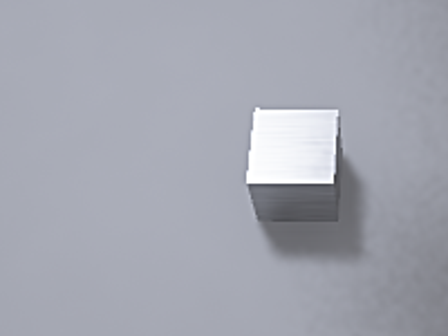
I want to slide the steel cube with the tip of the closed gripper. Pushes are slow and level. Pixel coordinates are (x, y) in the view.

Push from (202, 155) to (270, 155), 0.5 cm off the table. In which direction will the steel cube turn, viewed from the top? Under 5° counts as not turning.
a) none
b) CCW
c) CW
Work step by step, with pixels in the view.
In the view, it goes mostly right.
The center of mass is at (297, 166). Projected to the push's height, it's at (299, 179).
The push's line passes above the center of mass.
Pushing right, above the center of mass, turns it clockwise.
Answer: c
